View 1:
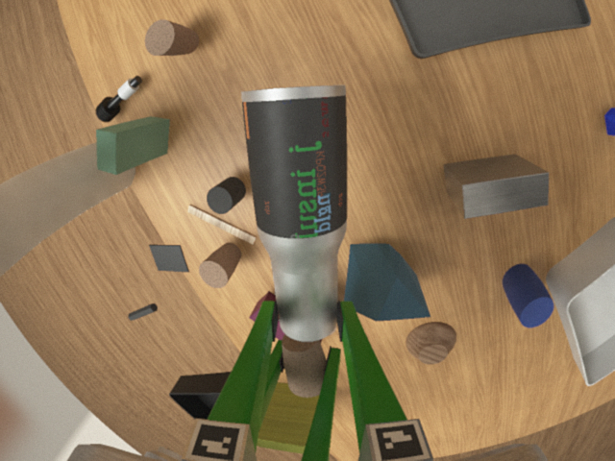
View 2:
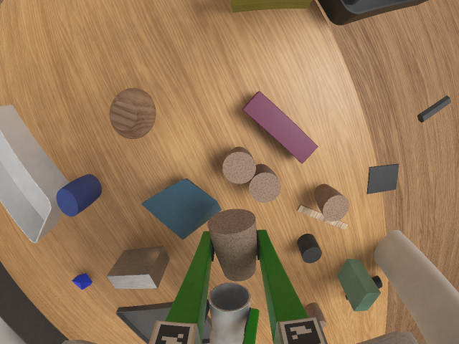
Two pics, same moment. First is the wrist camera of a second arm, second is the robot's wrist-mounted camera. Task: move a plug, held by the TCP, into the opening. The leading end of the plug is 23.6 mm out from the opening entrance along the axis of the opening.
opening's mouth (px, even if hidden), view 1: (308, 320)
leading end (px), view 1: (299, 339)
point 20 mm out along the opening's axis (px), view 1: (310, 342)
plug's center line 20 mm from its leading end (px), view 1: (304, 359)
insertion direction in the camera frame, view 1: [-0.05, -0.88, -0.46]
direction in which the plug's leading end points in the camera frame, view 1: [-0.14, -0.91, -0.39]
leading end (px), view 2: (239, 270)
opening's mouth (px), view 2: (229, 296)
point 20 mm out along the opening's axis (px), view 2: (228, 278)
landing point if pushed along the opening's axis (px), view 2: (239, 291)
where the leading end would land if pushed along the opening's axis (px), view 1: (297, 313)

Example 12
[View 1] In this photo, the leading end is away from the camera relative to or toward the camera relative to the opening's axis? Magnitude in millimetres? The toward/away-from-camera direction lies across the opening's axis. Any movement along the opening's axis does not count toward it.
7 mm away

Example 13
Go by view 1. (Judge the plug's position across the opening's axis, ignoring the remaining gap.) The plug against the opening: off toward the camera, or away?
away

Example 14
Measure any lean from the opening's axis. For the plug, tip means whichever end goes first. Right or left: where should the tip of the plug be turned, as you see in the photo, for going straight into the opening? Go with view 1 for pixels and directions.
right

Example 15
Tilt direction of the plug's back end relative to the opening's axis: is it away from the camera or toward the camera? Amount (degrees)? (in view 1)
5 degrees toward

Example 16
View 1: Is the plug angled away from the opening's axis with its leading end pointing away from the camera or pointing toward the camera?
away

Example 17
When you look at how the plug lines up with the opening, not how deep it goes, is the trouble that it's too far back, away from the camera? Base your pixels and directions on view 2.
Yes

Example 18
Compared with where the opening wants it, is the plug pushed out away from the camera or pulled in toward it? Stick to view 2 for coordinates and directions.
Pushed out

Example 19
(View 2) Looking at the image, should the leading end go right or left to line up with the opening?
left
